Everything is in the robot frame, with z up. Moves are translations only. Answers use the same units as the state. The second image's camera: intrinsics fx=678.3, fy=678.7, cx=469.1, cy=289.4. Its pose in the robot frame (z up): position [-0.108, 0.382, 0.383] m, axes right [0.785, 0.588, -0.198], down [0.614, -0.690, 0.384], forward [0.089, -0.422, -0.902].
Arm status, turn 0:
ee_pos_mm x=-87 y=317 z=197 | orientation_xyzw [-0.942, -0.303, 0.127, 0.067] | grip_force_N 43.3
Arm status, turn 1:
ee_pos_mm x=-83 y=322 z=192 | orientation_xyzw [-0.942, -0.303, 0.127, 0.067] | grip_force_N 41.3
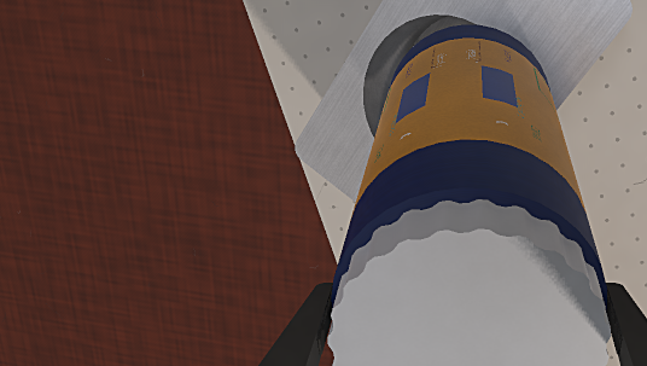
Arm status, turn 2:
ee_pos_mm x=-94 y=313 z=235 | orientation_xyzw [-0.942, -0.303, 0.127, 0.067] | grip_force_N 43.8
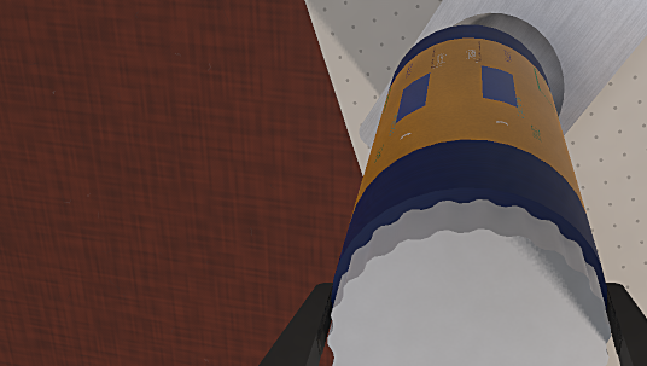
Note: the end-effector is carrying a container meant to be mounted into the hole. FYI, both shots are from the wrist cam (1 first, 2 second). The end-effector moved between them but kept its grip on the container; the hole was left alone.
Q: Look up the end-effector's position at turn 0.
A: x=-87 y=317 z=197
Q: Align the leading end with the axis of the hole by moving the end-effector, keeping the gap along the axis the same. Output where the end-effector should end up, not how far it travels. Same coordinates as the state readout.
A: x=-94 y=313 z=235
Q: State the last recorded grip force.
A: 43.8 N
